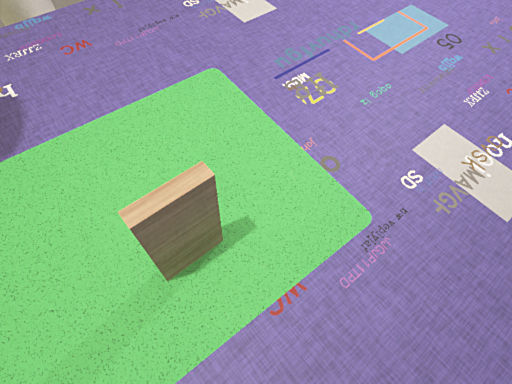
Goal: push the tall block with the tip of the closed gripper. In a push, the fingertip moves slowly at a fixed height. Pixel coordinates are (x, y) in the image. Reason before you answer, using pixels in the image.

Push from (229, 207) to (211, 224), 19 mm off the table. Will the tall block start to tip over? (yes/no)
Center of mass: (182, 229)
The push is 19 mm up, and the edge of the base is 28 mm past the center of mass.
Tipping takes table friction over about 1.5, and most tables have less.
Answer: no
